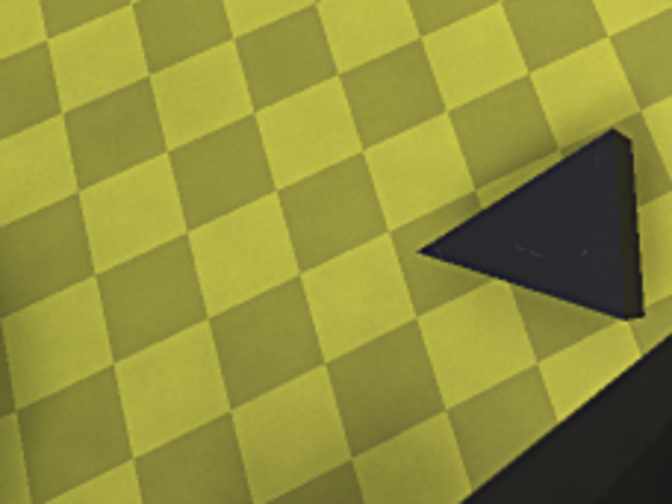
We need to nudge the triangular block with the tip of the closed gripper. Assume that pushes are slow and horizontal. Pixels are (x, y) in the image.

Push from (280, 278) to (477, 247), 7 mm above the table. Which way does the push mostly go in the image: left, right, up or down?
right

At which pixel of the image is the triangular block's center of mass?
(564, 233)

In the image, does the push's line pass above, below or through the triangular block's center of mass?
Through it

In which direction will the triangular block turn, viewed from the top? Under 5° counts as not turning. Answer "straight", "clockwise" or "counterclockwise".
straight
